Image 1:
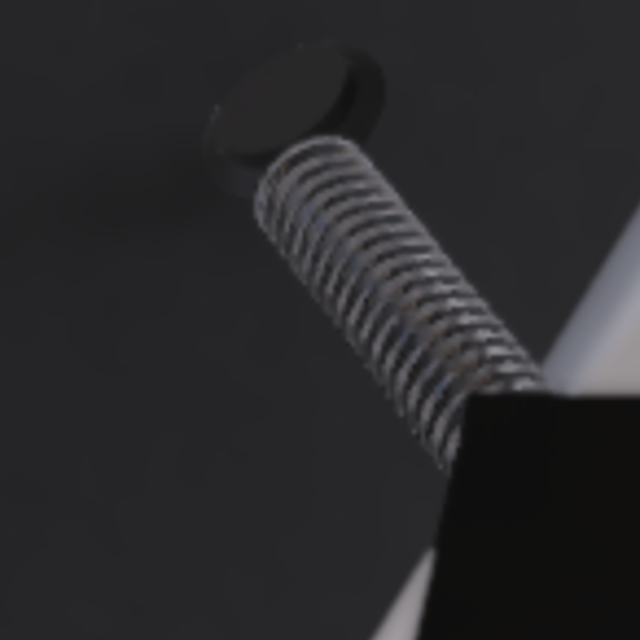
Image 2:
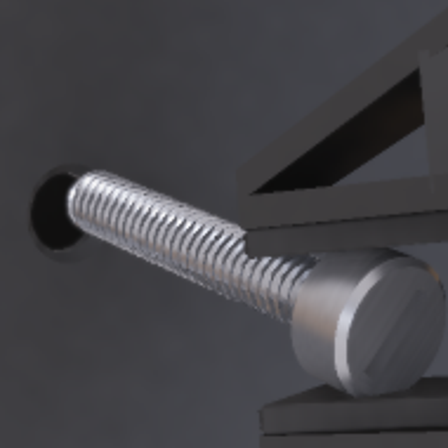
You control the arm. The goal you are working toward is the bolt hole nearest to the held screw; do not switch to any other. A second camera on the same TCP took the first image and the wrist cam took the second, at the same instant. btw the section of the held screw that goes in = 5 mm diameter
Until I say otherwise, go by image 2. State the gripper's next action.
Swing the held screw's tail end 9° up in the image, pivoting on its leading end. Shift the held screw 1.3 mm down in the image. Then guide it straight in.
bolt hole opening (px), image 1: [295, 122]
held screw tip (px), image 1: [309, 185]
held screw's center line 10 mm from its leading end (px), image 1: [421, 330]
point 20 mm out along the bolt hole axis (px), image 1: [542, 484]
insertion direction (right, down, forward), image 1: [-0.49, -0.60, 0.63]
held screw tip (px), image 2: [92, 200]
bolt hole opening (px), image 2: [70, 213]
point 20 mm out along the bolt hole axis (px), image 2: [226, 237]
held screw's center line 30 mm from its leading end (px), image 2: [347, 310]
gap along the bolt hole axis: 2.2 mm
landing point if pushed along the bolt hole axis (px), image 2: [77, 197]
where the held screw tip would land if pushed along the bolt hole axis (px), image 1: [284, 148]
